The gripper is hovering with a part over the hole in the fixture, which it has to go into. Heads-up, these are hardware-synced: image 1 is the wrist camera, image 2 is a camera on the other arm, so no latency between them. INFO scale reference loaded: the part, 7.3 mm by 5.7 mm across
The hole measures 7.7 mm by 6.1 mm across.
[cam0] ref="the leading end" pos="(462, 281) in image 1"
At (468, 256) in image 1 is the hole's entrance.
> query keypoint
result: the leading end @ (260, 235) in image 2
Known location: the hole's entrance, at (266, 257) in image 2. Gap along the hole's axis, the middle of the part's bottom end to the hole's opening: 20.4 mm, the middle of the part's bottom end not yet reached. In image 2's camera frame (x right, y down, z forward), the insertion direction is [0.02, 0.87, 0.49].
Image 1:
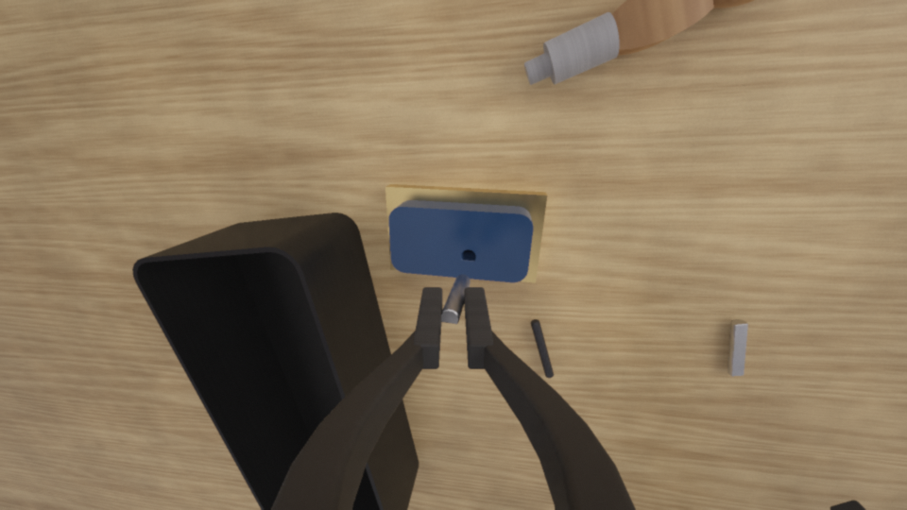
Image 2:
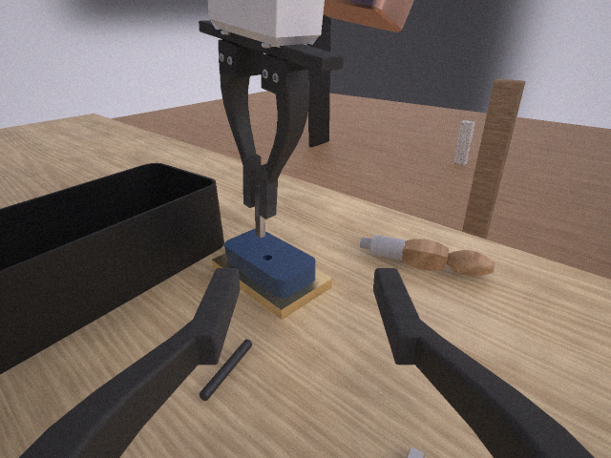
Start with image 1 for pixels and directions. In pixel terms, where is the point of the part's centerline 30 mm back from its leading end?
(452, 310)
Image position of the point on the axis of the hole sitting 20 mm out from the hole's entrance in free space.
(463, 272)
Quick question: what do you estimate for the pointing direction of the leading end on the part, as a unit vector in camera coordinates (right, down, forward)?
[0.16, -0.30, 0.94]
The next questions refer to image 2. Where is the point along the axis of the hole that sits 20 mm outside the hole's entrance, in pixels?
(264, 234)
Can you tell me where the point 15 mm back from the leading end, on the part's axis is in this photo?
(259, 216)
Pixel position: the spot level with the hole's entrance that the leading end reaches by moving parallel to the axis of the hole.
(262, 259)
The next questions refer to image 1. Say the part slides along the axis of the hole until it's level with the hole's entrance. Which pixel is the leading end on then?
(467, 263)
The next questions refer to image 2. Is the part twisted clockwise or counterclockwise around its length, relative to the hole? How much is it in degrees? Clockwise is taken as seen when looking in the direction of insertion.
Clockwise, 1.9°
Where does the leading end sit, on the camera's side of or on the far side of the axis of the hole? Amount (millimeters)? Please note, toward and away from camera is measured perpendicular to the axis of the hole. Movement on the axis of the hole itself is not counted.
Camera's side, 2.3 mm
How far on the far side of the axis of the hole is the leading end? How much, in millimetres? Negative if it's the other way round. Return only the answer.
-2.3
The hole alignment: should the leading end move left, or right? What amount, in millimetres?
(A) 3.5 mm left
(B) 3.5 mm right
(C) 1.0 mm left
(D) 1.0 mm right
B
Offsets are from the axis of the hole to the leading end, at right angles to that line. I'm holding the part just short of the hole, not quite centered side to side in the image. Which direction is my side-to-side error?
Leftward.
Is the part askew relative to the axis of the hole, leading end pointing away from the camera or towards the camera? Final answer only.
Towards
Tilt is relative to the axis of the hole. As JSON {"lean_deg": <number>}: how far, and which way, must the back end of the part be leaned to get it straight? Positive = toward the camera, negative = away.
{"lean_deg": 3.0}
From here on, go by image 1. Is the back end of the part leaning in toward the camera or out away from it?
toward
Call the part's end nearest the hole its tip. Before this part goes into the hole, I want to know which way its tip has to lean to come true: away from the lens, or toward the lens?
Toward the lens
